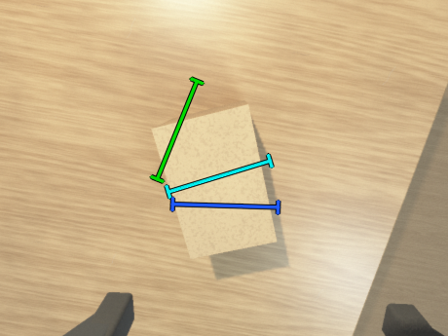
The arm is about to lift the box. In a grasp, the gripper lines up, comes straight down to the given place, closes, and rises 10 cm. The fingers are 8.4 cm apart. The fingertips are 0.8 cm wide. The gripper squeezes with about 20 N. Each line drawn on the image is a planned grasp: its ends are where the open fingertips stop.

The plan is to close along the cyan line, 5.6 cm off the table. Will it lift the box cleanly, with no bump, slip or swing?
Yes.
